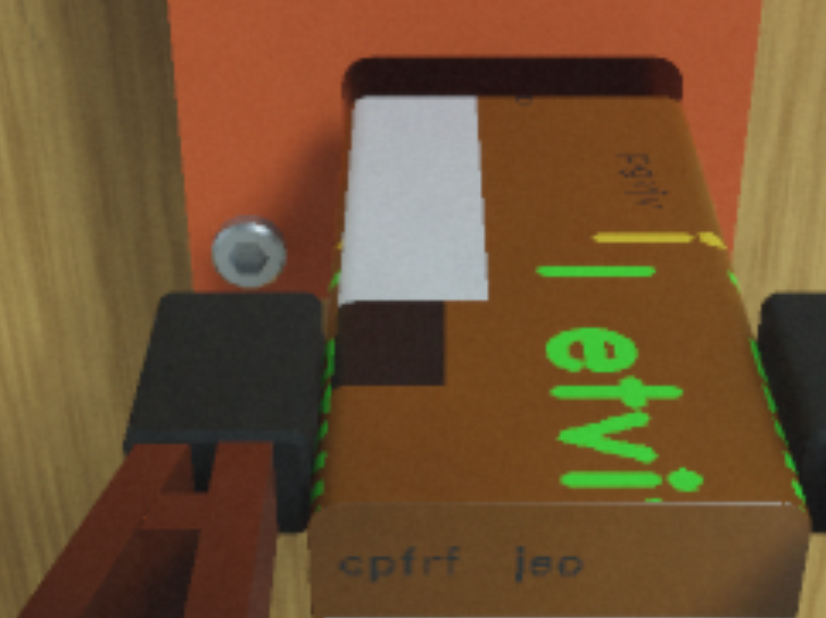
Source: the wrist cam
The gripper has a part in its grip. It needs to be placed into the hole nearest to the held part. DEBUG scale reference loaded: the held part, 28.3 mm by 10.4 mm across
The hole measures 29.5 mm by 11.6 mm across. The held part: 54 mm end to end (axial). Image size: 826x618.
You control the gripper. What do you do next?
It's lined up and straight, so guide it straight in.

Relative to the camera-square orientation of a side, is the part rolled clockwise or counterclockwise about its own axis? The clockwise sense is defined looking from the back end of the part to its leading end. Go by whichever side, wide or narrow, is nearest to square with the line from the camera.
Clockwise

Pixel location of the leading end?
[514, 154]

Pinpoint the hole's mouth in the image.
[511, 118]

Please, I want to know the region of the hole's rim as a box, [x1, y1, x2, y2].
[340, 57, 685, 178]

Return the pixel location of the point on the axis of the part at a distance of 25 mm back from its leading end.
[530, 310]

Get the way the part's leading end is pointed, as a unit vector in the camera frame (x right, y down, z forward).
[0.00, -0.55, 0.83]

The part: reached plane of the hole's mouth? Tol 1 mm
No
